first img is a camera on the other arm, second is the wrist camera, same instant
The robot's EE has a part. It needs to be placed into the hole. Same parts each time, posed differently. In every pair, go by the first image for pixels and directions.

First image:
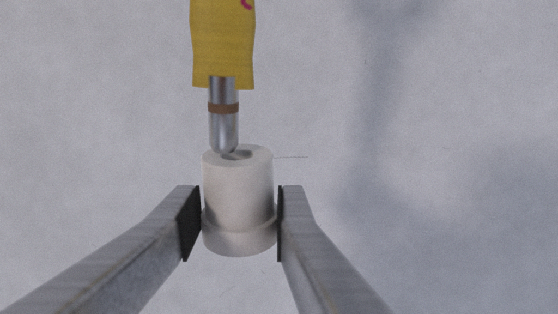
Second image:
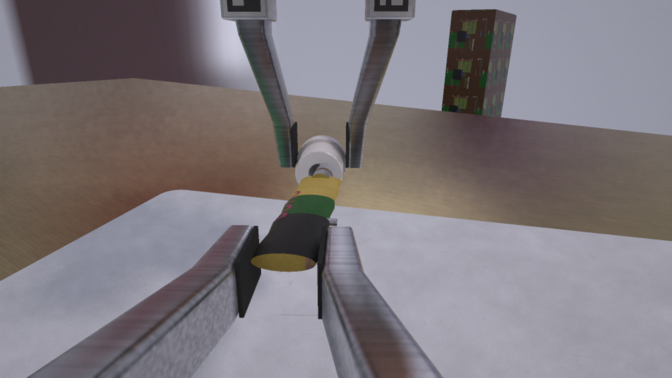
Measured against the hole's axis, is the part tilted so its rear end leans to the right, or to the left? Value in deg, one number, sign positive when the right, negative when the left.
3.0
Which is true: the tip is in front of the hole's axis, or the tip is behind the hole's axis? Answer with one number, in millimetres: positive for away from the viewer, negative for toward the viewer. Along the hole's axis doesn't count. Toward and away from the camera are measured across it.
-1.4
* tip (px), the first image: (223, 149)
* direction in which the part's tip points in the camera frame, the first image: [-0.05, 0.92, 0.38]

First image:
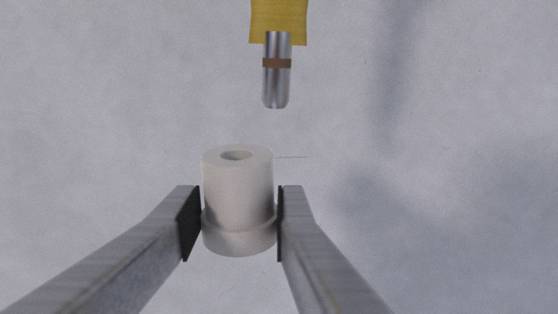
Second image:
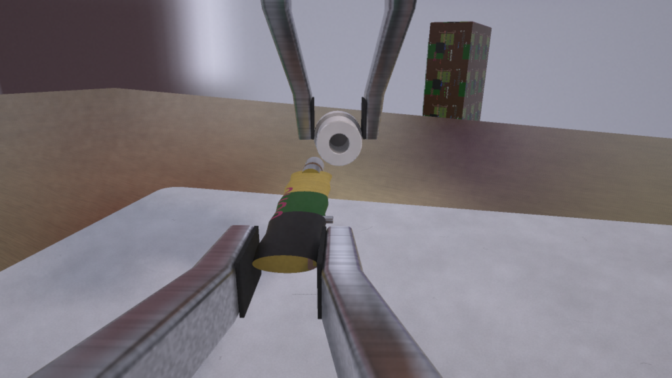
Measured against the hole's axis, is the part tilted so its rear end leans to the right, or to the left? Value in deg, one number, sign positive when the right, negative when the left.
3.0
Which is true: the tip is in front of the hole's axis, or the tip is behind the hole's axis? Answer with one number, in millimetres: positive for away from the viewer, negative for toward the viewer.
5.3
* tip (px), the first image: (275, 106)
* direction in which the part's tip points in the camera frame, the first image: [-0.04, 0.95, 0.32]

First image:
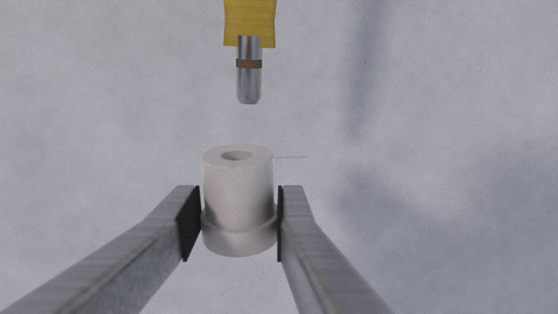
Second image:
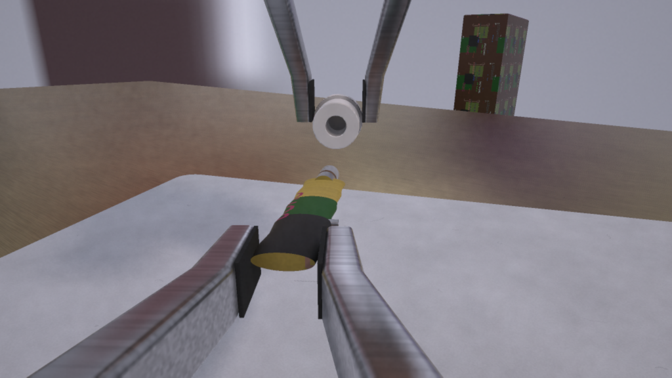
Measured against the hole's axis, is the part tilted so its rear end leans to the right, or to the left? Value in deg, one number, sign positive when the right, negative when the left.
2.9
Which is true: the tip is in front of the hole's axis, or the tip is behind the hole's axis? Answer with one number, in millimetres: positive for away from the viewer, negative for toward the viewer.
16.5
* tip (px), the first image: (248, 102)
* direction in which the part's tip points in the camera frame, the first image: [-0.05, 0.93, 0.38]

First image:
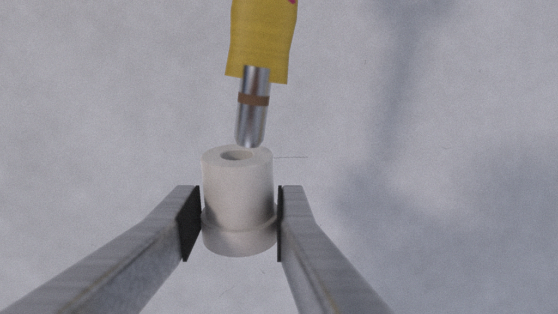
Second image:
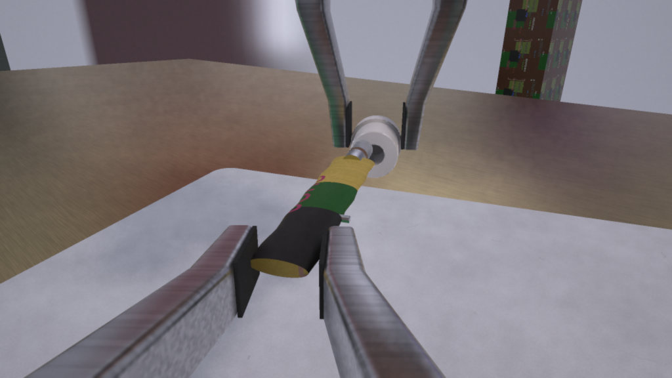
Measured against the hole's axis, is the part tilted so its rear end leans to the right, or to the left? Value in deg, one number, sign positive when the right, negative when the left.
9.0
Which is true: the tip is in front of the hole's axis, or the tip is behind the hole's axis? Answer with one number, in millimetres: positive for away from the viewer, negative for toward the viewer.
-4.3
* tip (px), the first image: (248, 144)
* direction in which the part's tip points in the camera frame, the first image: [-0.14, 0.95, 0.28]
